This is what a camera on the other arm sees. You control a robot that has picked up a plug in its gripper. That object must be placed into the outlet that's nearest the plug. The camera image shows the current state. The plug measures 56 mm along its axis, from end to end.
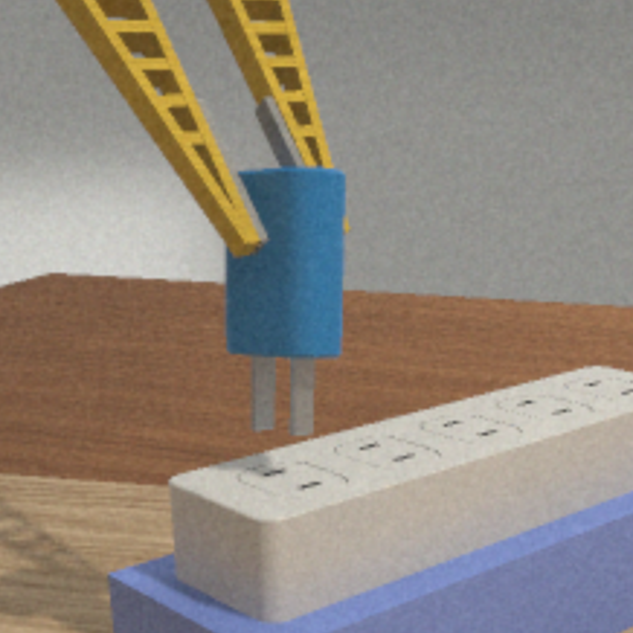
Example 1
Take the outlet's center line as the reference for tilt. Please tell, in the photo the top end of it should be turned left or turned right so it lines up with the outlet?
left
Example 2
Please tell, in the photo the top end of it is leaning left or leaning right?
right
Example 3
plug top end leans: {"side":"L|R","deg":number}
{"side":"R","deg":2}
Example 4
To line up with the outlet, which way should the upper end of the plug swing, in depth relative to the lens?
Toward the lens
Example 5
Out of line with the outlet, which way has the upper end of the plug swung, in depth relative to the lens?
Away from the lens
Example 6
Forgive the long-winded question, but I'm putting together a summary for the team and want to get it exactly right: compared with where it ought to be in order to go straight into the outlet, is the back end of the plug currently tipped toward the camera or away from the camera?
Away
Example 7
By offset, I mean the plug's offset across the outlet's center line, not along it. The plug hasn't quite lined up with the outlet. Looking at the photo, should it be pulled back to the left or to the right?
It should be pulled back to the right.
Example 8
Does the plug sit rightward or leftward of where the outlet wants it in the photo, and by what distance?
Leftward, 2.0 mm
